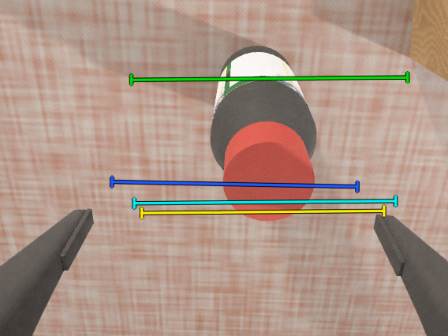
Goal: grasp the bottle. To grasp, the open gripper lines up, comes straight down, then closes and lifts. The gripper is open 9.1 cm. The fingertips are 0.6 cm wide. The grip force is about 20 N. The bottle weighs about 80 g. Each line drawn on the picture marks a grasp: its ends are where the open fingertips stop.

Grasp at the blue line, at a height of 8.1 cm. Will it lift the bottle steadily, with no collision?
No.
